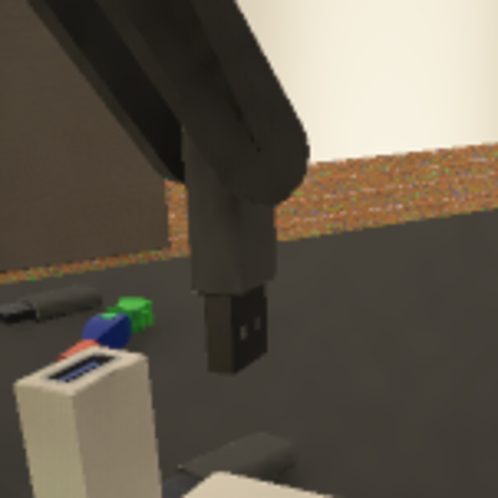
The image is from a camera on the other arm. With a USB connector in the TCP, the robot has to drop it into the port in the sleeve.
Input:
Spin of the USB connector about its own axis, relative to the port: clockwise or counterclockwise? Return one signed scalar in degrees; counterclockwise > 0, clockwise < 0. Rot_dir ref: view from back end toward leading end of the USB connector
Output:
6
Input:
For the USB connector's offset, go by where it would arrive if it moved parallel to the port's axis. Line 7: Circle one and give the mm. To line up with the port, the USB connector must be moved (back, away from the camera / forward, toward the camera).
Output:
Back, away from the camera, 17.0 mm
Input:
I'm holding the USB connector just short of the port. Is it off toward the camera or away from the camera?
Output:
It's off toward the camera.
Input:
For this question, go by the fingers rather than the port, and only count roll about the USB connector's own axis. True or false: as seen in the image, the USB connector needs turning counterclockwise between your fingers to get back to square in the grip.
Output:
False
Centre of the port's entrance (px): (82, 367)
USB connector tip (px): (238, 362)
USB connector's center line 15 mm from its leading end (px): (234, 262)
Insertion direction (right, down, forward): [0.01, 0.89, 0.45]
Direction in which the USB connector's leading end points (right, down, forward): [-0.01, 0.91, 0.41]
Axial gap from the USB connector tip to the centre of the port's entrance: 5.0 mm
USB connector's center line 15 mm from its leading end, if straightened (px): (232, 264)
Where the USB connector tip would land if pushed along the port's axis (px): (240, 393)
